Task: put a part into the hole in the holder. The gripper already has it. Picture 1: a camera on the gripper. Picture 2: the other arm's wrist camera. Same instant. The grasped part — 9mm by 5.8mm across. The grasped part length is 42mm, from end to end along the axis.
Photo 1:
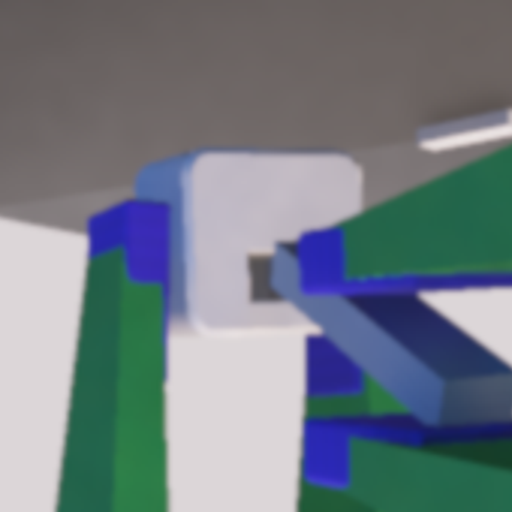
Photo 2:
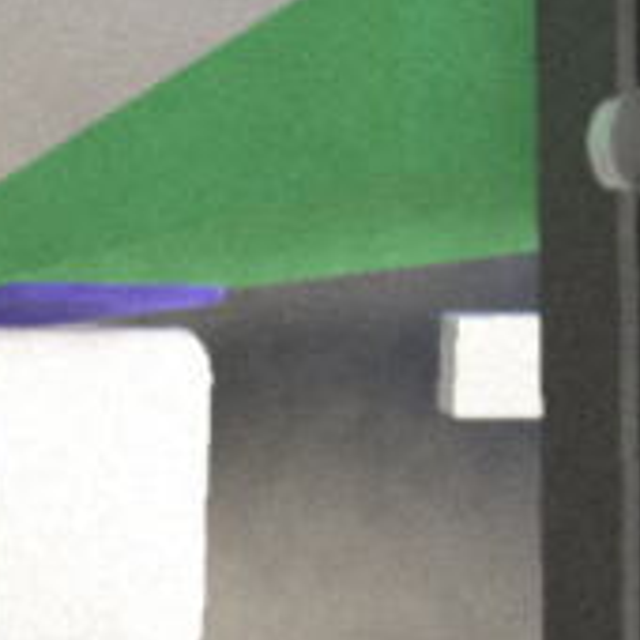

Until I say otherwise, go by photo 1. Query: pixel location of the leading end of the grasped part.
[306, 261]
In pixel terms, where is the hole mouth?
[282, 276]
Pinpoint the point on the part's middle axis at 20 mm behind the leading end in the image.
[379, 321]
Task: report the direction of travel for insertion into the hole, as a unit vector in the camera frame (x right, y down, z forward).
[-0.44, -0.02, 0.90]
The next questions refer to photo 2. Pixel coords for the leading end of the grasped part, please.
[448, 365]
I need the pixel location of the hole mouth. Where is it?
[160, 494]
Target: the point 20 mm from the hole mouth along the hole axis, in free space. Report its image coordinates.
[352, 489]
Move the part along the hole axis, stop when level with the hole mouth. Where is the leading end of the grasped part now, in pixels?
[159, 364]
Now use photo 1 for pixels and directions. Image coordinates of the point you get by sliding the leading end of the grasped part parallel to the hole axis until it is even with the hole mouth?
[209, 271]
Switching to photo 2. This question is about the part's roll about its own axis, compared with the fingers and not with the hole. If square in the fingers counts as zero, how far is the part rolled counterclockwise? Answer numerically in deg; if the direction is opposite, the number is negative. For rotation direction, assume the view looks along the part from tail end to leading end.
3
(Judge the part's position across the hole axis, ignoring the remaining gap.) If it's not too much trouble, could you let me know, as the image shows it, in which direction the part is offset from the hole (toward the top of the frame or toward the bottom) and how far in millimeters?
Toward the top of the frame, 11 mm
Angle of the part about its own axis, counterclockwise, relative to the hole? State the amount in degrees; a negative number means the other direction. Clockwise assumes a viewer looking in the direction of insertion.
3
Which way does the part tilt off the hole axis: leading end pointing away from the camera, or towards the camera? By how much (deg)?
22° away
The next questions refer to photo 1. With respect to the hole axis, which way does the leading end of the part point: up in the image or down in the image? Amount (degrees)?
22° up
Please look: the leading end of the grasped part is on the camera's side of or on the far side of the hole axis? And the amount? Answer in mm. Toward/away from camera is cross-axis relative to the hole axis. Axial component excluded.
11 mm to the camera's side
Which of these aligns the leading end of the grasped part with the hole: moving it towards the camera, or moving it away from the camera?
away
